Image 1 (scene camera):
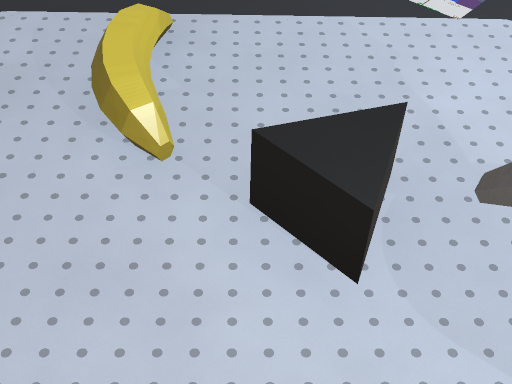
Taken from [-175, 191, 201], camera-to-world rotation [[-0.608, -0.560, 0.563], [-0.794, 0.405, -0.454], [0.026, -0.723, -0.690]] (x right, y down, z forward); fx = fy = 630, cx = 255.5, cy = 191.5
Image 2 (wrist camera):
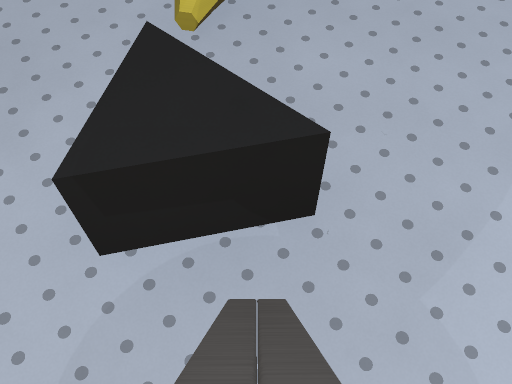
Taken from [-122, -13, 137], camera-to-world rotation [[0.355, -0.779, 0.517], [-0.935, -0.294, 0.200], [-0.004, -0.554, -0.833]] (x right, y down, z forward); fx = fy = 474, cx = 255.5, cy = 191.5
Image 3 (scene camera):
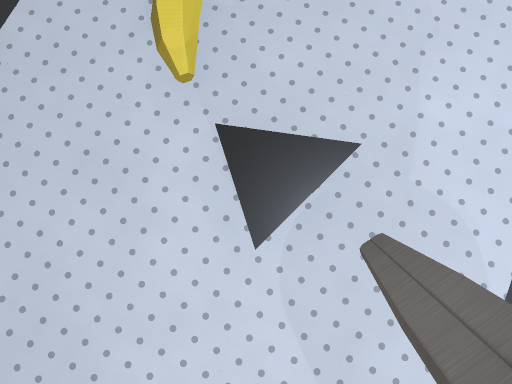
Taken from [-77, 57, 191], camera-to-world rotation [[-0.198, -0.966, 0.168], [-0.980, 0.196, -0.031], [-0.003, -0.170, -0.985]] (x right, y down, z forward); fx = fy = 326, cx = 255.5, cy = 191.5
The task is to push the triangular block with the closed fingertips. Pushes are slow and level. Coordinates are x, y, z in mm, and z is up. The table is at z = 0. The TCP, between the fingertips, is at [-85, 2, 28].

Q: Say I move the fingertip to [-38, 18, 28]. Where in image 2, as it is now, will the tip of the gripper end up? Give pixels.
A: [260, 143]

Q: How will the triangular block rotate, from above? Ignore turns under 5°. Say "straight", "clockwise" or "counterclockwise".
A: counterclockwise

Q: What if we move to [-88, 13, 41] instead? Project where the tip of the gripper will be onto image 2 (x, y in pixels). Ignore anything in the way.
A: [204, 280]

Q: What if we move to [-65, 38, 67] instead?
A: [128, 94]

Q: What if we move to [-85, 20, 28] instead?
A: [187, 281]

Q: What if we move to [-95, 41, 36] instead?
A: [79, 276]

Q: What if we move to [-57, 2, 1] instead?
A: [288, 256]
